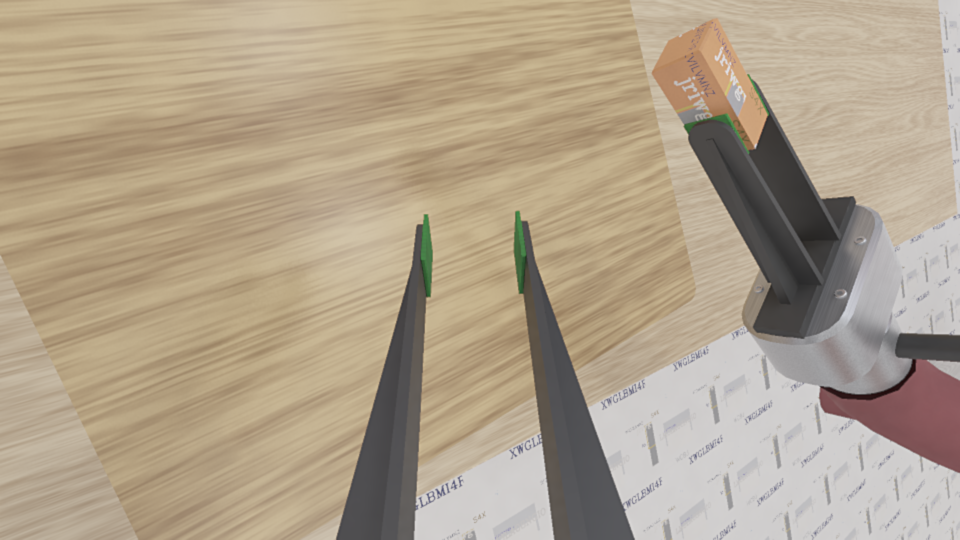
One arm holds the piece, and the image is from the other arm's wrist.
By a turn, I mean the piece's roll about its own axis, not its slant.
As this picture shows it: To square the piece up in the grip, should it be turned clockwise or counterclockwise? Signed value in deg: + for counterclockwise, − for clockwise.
-5
